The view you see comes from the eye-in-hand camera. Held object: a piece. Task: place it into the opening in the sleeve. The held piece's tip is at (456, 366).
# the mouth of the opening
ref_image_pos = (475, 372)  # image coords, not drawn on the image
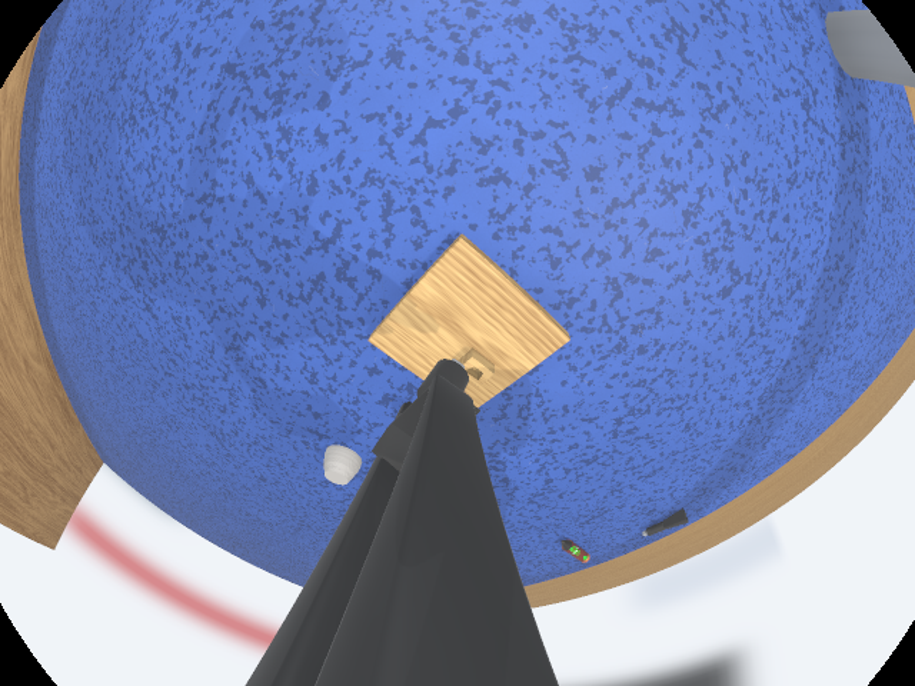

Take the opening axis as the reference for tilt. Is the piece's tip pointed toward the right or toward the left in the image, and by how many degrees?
Toward the right, 12°

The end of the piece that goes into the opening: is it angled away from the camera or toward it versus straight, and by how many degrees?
Away from the camera, 10°

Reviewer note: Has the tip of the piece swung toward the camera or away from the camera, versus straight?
The tip has swung 10° away from the camera.

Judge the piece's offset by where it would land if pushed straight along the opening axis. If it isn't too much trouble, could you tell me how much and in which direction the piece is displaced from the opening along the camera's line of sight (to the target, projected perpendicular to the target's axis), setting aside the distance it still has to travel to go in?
18.0 mm toward the camera

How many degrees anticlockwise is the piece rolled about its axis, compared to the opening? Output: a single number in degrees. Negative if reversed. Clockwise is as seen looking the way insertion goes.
11

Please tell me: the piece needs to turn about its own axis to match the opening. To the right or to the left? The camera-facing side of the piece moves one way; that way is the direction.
right

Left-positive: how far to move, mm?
-8.7 mm

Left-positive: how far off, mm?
8.7 mm
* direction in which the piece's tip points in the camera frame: [0.26, -0.40, 0.88]
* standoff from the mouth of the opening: 18.3 mm
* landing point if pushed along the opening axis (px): (460, 341)
